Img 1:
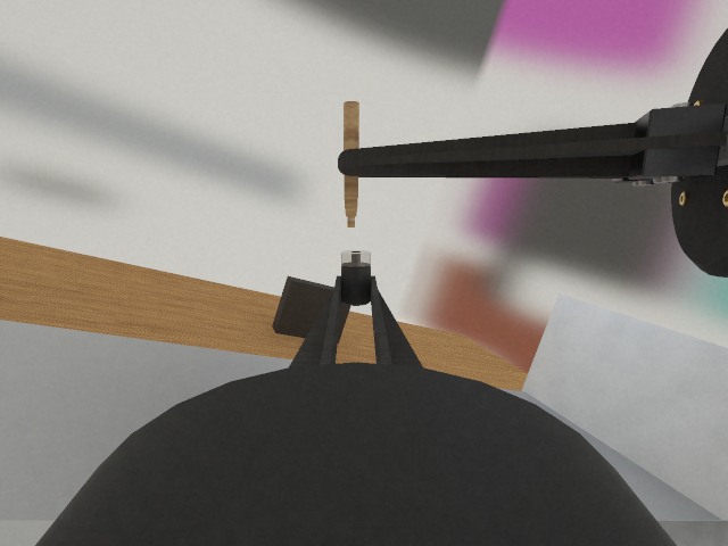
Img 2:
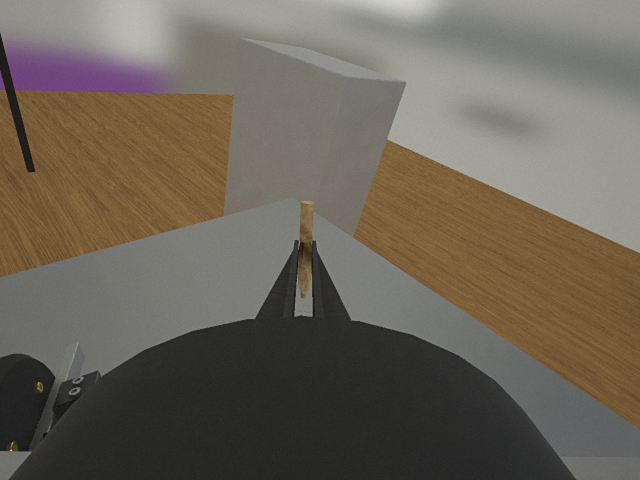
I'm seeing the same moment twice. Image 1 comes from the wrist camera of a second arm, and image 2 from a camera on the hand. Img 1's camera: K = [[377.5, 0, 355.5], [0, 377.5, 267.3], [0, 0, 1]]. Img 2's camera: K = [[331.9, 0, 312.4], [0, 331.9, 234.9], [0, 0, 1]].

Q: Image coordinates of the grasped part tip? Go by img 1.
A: (351, 227)
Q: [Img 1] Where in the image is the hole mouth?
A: (355, 251)
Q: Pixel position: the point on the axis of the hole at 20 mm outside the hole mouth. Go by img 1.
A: (355, 207)
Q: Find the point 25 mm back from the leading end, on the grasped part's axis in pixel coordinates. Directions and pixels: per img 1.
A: (351, 171)
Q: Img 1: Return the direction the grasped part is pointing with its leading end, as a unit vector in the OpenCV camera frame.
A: [-0.01, 0.99, 0.16]
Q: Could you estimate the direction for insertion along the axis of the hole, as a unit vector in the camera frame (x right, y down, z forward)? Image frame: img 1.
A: [0.00, 0.98, 0.17]
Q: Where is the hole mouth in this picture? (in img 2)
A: (300, 317)
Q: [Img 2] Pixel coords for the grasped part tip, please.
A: (303, 297)
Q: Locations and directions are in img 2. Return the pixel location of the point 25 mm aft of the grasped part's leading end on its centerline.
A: (305, 255)
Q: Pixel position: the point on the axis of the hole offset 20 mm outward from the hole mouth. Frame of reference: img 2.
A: (301, 285)
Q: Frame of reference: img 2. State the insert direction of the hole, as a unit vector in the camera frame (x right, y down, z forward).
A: [-0.03, 0.95, 0.31]
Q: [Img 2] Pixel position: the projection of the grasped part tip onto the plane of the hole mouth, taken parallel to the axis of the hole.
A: (303, 314)
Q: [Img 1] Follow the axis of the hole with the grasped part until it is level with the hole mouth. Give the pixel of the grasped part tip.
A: (351, 251)
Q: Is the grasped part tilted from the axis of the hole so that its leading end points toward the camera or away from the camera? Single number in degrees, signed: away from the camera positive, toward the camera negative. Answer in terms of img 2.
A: 0
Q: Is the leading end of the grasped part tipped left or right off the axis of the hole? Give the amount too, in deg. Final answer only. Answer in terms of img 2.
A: Left, 1°
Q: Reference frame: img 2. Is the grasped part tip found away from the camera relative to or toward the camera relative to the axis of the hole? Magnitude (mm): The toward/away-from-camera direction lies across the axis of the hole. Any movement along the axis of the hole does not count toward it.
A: Away, 3 mm
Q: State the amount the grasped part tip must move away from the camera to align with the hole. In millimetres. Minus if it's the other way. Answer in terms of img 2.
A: -3
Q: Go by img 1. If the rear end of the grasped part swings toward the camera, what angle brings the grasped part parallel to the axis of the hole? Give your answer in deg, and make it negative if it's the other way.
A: 1
